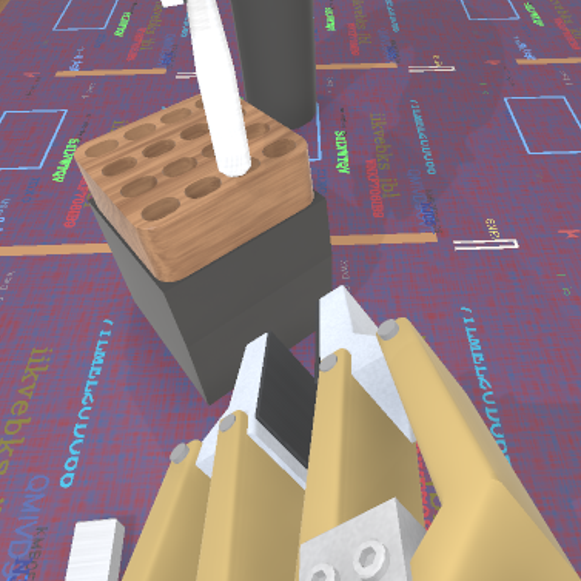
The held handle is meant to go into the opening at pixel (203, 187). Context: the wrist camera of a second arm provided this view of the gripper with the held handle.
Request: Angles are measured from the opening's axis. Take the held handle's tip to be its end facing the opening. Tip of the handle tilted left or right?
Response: Left
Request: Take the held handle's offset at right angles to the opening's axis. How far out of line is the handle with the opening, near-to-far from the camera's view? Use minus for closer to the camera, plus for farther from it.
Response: -11.2 mm
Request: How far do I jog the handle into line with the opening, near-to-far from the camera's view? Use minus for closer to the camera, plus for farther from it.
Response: +11.2 mm
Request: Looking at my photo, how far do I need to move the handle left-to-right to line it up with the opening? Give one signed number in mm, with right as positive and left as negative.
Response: -18.4 mm
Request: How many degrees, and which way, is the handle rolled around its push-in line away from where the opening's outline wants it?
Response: 29.1° clockwise.
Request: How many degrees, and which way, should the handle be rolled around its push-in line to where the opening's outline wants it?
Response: 29.1° counterclockwise.
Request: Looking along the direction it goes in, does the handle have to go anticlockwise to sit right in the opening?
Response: Yes
